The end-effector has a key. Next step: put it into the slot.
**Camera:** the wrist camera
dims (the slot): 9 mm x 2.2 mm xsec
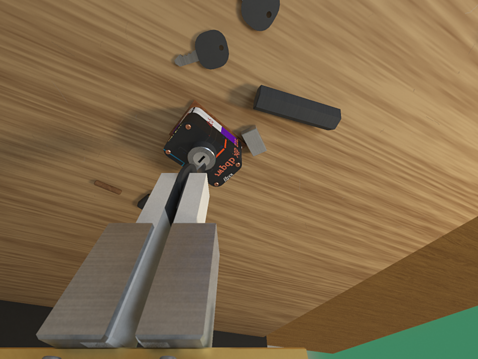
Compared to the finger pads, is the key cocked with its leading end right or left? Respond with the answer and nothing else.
right
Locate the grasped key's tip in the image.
(204, 166)
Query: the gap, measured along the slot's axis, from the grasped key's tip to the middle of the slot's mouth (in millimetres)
6.8 mm
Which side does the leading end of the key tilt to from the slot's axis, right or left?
right
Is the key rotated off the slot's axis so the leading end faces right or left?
right
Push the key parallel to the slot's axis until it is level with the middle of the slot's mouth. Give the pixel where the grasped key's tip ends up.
(205, 161)
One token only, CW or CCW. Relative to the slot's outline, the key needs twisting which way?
CW
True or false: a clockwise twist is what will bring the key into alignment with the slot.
True
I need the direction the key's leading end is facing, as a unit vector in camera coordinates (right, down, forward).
[0.20, -0.43, 0.88]
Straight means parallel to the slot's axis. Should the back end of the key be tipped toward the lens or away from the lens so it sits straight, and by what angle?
Away from the lens, 8°
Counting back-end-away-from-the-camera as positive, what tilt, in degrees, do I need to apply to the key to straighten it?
8 degrees
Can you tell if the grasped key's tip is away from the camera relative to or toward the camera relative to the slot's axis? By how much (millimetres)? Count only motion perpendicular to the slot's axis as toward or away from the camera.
away, 1.3 mm
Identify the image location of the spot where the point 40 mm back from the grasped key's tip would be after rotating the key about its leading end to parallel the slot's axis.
(197, 197)
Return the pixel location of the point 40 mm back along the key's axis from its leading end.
(184, 187)
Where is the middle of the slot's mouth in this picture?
(201, 159)
